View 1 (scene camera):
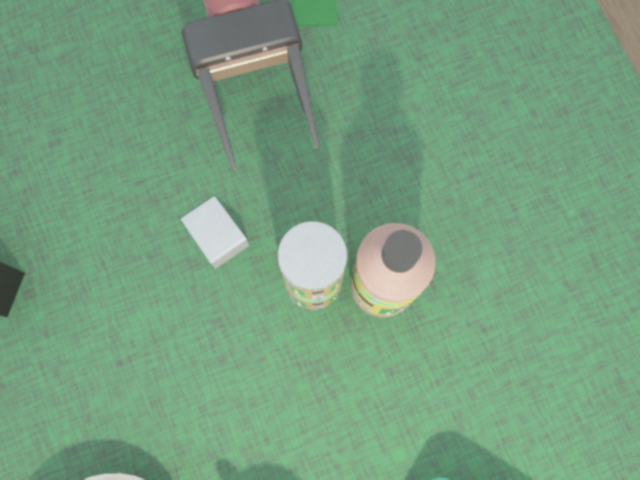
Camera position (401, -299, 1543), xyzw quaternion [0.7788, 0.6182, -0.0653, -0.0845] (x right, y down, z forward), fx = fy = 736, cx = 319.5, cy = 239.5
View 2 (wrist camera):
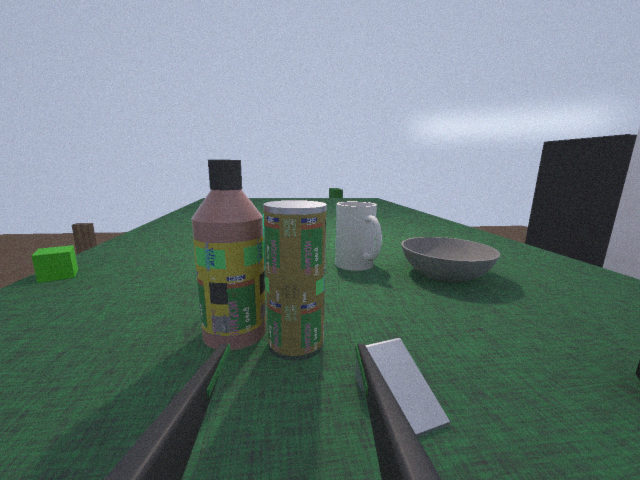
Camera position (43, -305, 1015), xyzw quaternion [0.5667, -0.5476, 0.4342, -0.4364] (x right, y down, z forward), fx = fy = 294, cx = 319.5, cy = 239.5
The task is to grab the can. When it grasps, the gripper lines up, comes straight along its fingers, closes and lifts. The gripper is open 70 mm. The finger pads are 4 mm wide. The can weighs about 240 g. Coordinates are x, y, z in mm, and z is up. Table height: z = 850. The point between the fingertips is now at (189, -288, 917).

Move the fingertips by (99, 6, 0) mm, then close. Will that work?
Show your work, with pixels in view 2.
Open fingertips: (259, 279) and (338, 279)
Their height above the table: 67 mm
Way in: clear.
The fingers overlap it by 21 mm from their tips.
Width at the pads: 50 mm
Once gripped, the pads press on it about 15° from head-on.
Weight: about 240 g
Center of mass: (295, 277)
The pads can hold that.
Answer: Yes

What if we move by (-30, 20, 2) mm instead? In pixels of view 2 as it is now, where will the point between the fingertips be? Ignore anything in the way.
(242, 380)

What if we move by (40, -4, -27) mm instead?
(305, 346)

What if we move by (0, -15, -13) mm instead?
(319, 366)

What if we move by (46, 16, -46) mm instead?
(278, 363)

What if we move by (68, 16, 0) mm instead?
(281, 294)

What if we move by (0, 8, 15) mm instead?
(279, 321)

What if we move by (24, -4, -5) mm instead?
(304, 331)

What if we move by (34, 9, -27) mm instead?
(286, 351)
